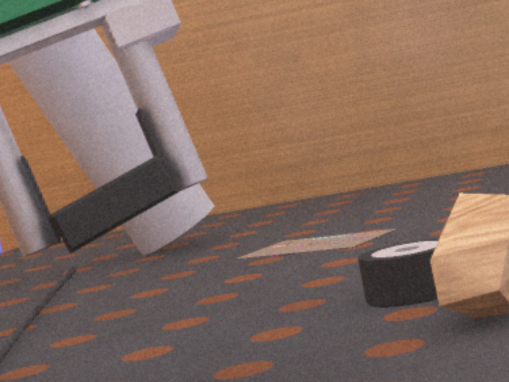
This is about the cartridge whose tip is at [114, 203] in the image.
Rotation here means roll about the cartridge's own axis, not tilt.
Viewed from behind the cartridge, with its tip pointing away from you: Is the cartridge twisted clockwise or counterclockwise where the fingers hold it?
Clockwise
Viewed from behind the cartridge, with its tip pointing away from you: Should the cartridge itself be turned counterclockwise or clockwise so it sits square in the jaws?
Counterclockwise
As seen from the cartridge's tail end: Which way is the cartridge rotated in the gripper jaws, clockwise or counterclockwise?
Clockwise
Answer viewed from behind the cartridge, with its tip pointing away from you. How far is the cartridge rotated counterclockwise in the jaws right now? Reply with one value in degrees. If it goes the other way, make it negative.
-6.4
